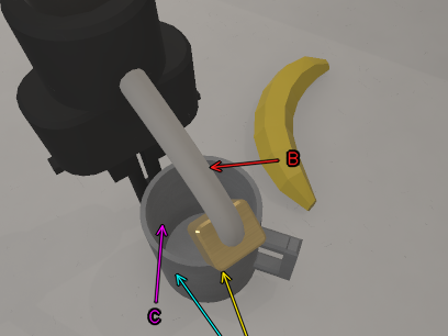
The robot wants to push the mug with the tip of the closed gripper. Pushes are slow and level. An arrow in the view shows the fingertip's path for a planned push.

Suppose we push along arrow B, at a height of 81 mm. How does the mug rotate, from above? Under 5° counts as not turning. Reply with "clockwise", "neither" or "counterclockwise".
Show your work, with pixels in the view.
The push goes from (277, 160) to (211, 167).
In the view, it goes mostly left.
The center of mass is at (214, 239). Projected to the push's height, it's at (210, 213).
The push's line passes above the center of mass.
Pushing left, above the center of mass, turns it counterclockwise.
Answer: counterclockwise
